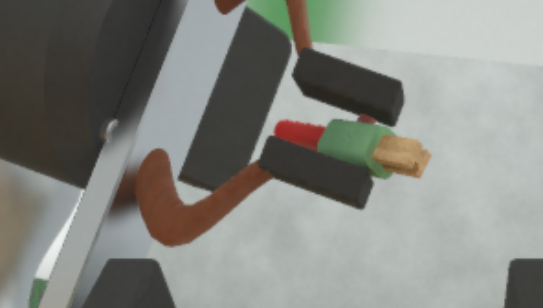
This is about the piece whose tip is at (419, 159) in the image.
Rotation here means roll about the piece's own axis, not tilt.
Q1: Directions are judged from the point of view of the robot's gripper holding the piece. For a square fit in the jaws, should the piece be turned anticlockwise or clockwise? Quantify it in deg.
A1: 9 deg clockwise
